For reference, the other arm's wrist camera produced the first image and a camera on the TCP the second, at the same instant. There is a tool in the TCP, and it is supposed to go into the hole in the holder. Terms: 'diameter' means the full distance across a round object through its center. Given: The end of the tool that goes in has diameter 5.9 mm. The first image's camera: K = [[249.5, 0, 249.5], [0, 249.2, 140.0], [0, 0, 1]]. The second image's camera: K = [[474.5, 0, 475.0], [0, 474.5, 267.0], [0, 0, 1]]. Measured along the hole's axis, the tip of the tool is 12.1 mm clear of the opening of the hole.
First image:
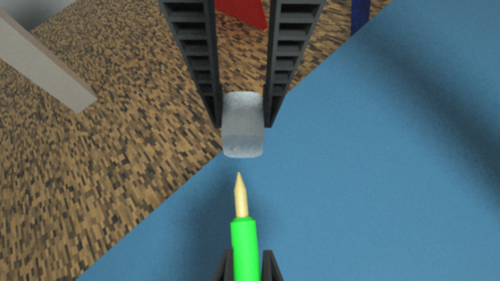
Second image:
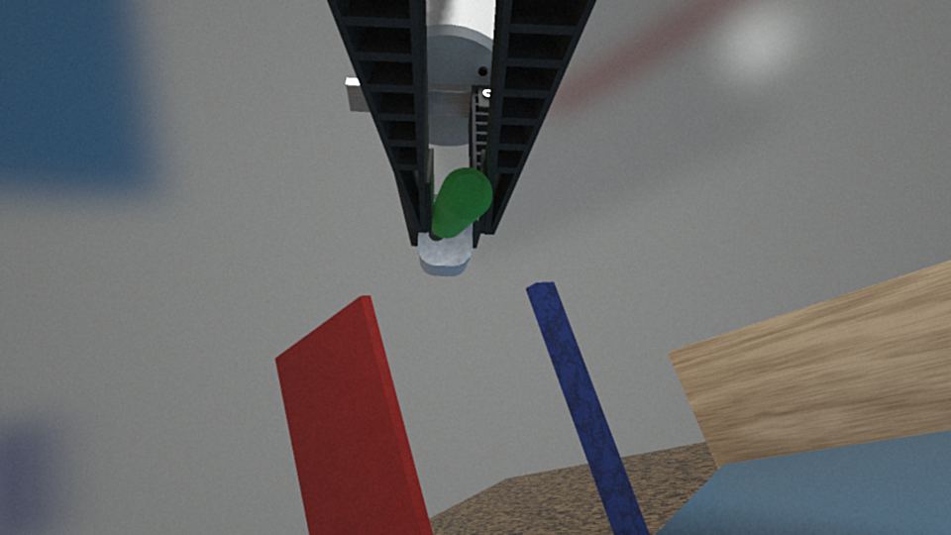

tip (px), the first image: (238, 172)
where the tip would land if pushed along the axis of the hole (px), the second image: (439, 237)
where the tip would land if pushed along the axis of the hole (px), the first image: (238, 149)
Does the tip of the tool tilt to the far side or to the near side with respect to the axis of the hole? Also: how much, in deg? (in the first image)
8° to the near side
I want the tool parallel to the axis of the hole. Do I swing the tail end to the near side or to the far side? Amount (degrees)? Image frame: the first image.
8° to the near side
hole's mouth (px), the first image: (236, 148)
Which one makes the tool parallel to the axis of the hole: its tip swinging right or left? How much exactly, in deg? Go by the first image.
5° right
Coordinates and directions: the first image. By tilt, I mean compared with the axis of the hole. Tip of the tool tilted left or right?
Left
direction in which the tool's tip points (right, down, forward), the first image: [-0.10, -0.95, 0.30]
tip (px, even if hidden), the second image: (439, 228)
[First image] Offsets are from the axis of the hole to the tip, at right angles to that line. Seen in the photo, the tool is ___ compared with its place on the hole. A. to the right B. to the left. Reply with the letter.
A
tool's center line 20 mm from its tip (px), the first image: (242, 214)
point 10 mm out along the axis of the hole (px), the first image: (236, 167)
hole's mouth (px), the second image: (436, 233)
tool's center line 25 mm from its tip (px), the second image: (447, 219)
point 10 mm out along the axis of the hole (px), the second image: (436, 226)
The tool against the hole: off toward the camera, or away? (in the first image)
away
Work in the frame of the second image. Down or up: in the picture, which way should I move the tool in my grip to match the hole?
up
